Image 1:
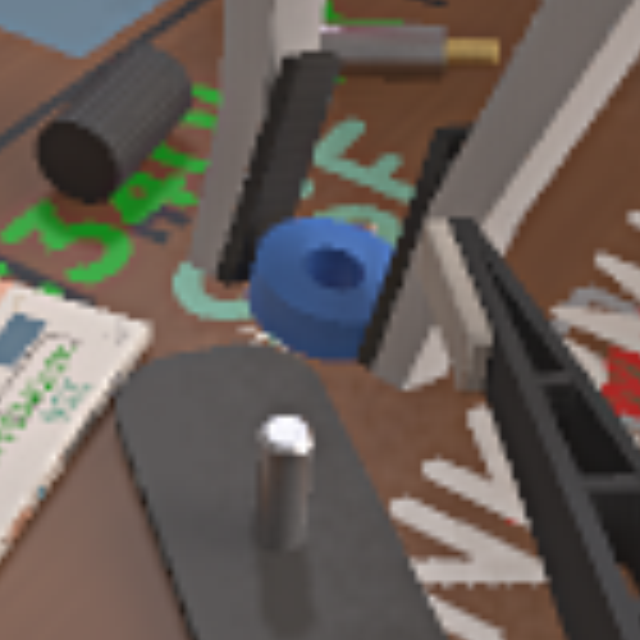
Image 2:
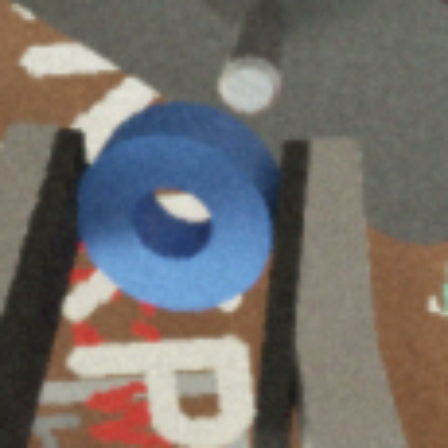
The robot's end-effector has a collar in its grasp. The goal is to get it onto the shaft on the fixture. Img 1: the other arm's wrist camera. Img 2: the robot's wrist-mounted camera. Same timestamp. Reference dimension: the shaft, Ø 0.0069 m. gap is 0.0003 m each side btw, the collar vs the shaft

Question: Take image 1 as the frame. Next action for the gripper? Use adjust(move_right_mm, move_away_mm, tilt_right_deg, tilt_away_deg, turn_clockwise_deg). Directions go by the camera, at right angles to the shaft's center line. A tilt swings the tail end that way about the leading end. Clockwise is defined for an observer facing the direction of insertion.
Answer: adjust(-3.1, 1.5, -9, 0, 0)
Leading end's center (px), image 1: (322, 309)
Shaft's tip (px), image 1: (287, 430)
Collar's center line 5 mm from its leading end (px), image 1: (332, 276)
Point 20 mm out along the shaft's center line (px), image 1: (296, 309)
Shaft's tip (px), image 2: (249, 89)
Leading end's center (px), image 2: (190, 186)
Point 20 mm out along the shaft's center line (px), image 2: (228, 173)
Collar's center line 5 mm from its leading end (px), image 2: (176, 216)
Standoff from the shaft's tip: 21.6 mm
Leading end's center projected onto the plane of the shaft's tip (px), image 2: (219, 93)
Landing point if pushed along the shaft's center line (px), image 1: (311, 440)

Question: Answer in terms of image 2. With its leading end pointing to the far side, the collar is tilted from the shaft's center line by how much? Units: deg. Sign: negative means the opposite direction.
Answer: -7

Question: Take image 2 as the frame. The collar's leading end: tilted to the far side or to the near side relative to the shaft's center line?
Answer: Near side
